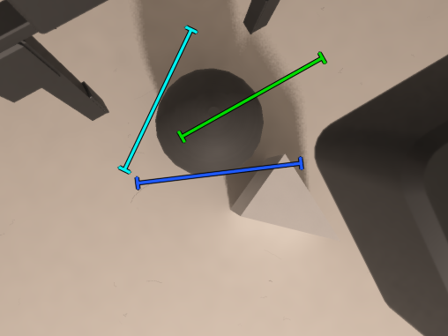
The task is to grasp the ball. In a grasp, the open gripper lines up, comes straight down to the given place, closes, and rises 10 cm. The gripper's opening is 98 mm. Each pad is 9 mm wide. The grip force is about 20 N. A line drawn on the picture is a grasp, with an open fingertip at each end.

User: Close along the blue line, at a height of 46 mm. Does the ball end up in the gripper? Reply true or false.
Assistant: false
